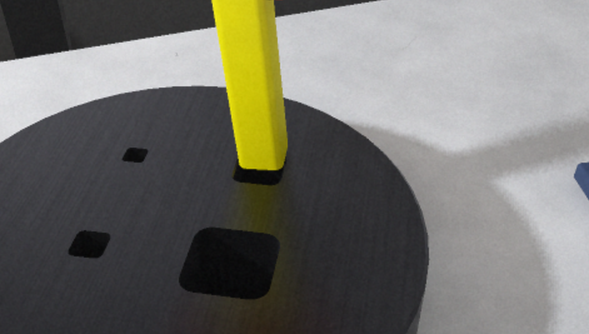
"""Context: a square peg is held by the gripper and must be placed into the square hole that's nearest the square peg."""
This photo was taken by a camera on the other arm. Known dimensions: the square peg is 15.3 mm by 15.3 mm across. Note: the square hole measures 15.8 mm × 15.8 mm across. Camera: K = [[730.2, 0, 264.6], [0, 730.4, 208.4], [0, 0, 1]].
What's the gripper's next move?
Tilt the square peg's top 4° to the right and 4° away from the viewer, pivoting on its tip. Move the square peg 2 mm to the left and 6 mm toward the viewer. Then guide it straight in.
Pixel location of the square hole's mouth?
(259, 167)
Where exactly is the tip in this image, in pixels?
(263, 153)
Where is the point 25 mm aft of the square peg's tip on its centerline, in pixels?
(256, 96)
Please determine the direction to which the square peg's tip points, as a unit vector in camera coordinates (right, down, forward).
[0.10, 0.68, 0.73]
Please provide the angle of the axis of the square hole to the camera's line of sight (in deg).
51
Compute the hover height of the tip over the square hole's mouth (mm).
1
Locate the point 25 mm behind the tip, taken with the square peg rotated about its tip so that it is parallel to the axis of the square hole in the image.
(261, 92)
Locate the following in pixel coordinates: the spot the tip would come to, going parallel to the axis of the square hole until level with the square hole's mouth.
(263, 156)
